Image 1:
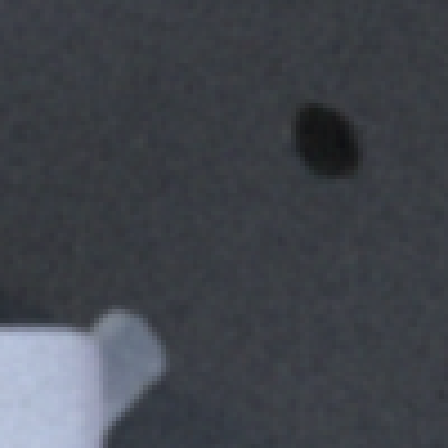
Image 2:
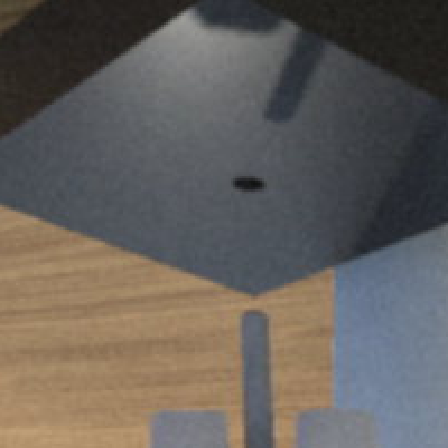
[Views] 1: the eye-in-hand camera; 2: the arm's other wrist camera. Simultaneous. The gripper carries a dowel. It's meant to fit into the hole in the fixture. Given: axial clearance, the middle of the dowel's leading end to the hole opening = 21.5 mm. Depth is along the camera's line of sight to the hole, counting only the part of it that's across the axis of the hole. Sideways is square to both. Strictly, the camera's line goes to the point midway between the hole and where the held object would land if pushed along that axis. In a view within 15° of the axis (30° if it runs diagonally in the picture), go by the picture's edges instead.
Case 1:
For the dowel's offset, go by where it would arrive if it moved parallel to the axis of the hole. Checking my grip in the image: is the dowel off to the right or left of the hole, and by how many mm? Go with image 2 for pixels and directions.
Right, 1.6 mm

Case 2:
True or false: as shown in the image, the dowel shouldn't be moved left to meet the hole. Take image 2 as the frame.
False

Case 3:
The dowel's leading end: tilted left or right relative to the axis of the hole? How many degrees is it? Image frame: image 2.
4.4° left

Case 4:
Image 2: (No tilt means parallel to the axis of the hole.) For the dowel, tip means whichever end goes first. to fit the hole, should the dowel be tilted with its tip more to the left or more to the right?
right
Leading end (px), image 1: [136, 341]
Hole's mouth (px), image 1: [323, 144]
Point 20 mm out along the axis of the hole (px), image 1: [152, 303]
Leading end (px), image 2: [254, 314]
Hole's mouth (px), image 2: [248, 184]
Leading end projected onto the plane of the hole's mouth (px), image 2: [258, 185]
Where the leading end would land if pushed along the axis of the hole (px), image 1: [321, 167]

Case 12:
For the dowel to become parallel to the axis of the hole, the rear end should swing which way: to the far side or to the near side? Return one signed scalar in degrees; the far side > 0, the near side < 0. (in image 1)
-4.6
